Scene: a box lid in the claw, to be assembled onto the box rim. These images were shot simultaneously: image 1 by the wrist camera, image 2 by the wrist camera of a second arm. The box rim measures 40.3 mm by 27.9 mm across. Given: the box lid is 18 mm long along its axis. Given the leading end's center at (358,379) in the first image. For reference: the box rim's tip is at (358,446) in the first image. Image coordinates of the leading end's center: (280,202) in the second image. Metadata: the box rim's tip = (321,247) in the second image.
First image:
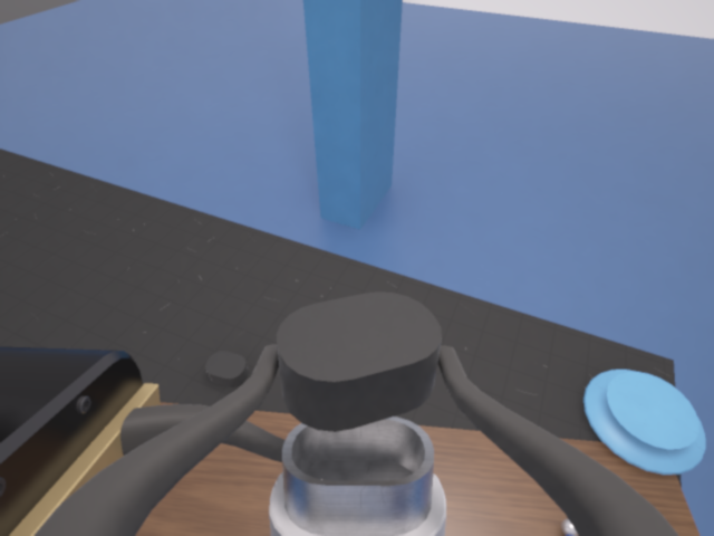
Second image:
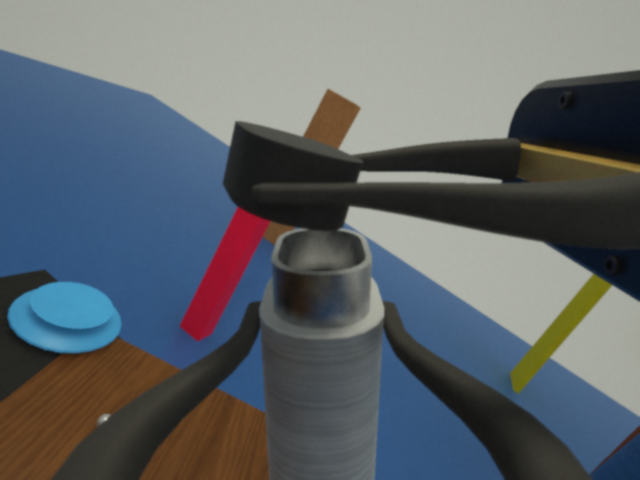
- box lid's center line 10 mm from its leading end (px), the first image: (359,353)
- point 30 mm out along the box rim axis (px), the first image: (358,344)
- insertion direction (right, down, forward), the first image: [-0.01, 0.96, 0.27]
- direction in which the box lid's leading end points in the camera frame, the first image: [-0.02, 0.85, 0.53]
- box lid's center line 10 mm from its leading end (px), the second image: (289,168)
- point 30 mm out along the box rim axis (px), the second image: (321,142)
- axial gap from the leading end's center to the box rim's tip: 0.0135 m
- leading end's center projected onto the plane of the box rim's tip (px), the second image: (282,247)
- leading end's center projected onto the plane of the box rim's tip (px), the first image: (358,420)
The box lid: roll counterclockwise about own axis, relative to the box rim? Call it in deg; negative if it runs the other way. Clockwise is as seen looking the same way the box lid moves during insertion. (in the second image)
21.3
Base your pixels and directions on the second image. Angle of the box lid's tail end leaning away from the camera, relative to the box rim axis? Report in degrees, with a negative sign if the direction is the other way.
0.2
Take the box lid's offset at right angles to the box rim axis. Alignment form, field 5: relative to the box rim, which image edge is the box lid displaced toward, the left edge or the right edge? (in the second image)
Left edge
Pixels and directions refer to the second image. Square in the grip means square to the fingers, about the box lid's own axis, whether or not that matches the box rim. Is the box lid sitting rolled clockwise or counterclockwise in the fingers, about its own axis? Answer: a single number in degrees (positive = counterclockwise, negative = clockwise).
21.1
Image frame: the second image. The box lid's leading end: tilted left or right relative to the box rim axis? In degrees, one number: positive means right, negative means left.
-15.8
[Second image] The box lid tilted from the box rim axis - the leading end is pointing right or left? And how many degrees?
15.8° left
